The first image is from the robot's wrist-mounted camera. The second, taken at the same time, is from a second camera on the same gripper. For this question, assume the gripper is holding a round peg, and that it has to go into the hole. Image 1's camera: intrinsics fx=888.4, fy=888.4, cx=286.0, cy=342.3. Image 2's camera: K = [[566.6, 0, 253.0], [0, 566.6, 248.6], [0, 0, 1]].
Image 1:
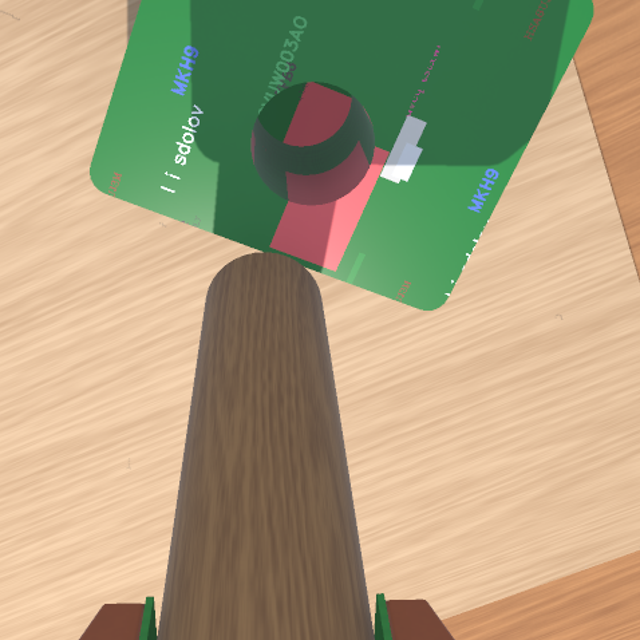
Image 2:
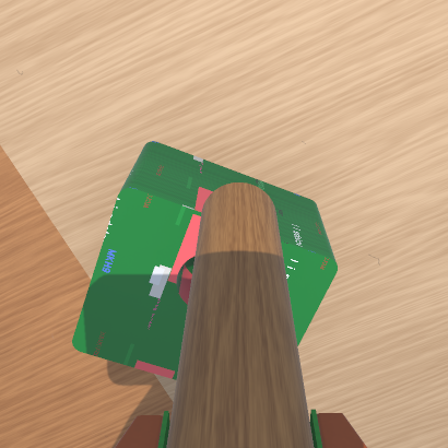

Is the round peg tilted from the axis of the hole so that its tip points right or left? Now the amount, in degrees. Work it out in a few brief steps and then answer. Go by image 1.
Tip at (263, 307)
50 mm back along its center line: (264, 436)
If it were straight, that would be at (264, 436)
The difference has a component of 0.0 px left
At about 6.4 px/mm, that's 0.0 / 6.4 = 0.0 mm
Its rear end leans asin(0.0 / 50) = 0° that way
Answer: 0 deg
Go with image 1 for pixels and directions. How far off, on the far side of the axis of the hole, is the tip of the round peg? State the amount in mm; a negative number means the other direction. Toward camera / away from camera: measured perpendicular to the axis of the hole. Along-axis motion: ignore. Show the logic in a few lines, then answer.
Image 1: tip at (263, 307), hole at (312, 145)
Image 2: tip at (238, 218), hole at (211, 283)
Let g be the gap along the axis, d the offset away from image 1's camera, and s the offset to the right in image 1
s ≈ -12.8 mm
In image 1 it looks 29.6 mm out along the axis: 0.24 g + 0.96 d + 0.14 s = 29.6
In image 2 it looks -21.7 mm out along the axis: 0.5 g - 0.85 d + 0.16 s = -21.7
Solving: g = 11.4 mm, d = 29.8 mm
Answer: 29.8
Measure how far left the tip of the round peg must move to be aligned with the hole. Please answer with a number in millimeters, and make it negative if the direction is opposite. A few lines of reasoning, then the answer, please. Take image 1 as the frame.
Tip at (263, 307), hole at (312, 145)
Gap along the axis ≈ 11.6 mm
Pushed straight in, it lands at (263, 285)
Its miss has a component of 60.7 px left
Scale that way ≈ 4.74 px/mm
Offset = 60.7 / 4.74 = 12.8 mm
Answer: -12.8
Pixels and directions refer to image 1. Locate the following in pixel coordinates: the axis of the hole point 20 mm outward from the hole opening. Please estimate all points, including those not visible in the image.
(318, 171)
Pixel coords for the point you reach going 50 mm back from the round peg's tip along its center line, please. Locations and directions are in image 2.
(239, 298)
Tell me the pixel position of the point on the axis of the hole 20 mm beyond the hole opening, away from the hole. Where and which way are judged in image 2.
(208, 313)
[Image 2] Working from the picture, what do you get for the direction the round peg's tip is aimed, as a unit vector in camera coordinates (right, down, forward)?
[-0.03, -0.44, 0.90]
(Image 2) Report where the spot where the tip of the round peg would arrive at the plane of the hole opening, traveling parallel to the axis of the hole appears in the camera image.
(238, 204)
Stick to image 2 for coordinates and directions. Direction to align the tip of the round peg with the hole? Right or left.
left
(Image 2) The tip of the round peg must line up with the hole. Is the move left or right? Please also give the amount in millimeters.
left, 8.4 mm
